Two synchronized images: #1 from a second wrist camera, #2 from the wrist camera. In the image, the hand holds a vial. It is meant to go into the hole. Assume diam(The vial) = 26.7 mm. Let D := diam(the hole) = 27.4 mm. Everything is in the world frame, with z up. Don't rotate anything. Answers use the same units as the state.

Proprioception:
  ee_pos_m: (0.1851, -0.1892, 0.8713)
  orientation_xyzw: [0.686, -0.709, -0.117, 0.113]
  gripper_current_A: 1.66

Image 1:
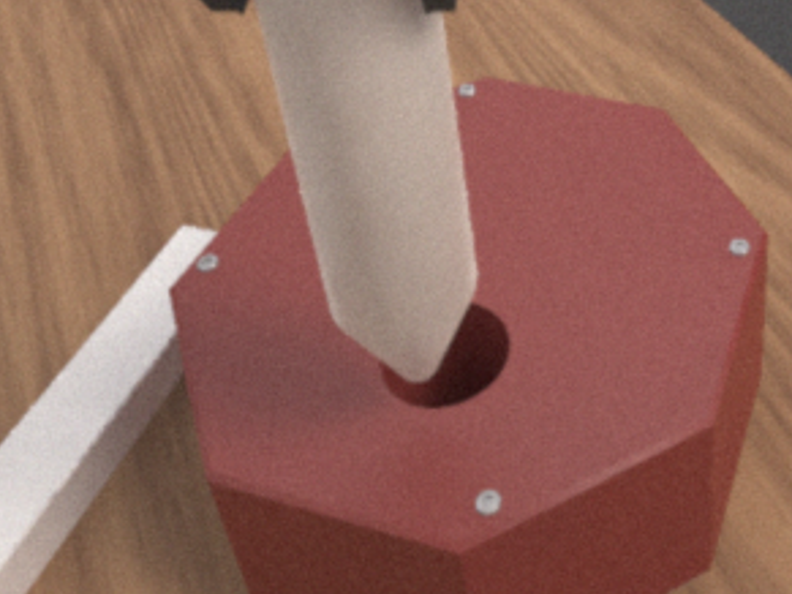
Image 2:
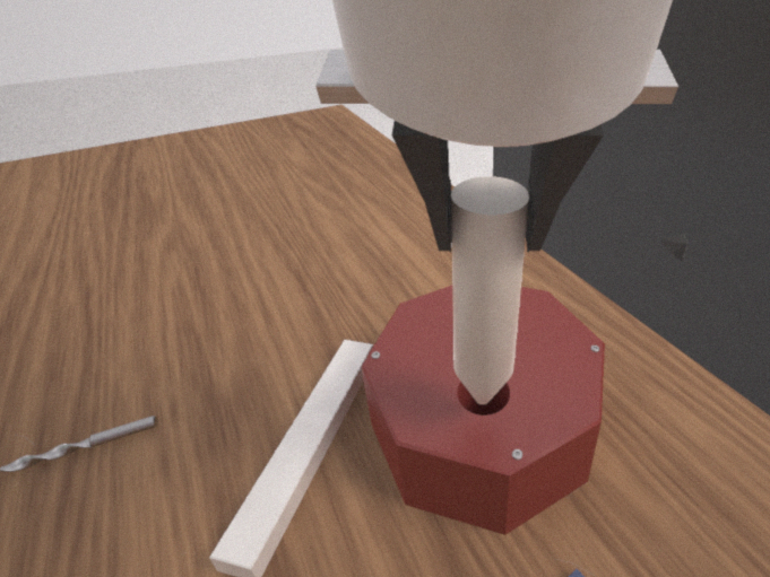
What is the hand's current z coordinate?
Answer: 0.8713
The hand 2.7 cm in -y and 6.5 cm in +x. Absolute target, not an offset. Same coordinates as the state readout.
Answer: (0.2501, -0.2162, 0.8713)
